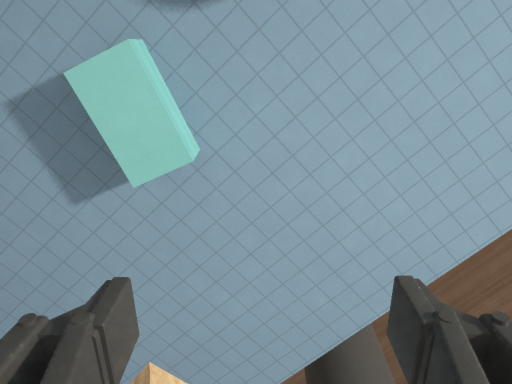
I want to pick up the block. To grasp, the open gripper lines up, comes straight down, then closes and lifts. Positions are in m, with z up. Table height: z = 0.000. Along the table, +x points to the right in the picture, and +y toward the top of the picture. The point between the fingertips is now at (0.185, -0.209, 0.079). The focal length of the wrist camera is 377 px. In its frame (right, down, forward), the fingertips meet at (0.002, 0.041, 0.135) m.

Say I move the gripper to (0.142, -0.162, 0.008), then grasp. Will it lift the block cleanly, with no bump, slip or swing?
Yes.

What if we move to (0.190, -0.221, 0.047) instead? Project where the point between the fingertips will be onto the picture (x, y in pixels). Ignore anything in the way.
(272, 281)

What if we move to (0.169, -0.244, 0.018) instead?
(231, 286)

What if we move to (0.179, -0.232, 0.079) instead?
(243, 357)
